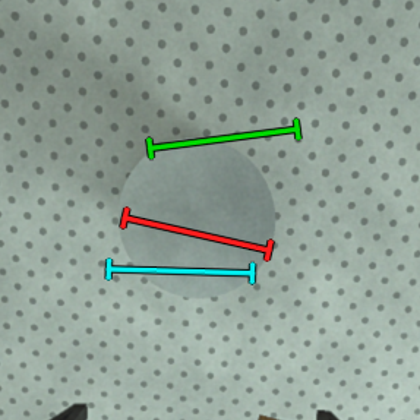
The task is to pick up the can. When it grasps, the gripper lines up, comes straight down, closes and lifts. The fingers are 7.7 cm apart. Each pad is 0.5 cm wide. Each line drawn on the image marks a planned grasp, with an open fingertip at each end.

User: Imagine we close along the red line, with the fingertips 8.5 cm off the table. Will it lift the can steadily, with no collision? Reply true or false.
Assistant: true
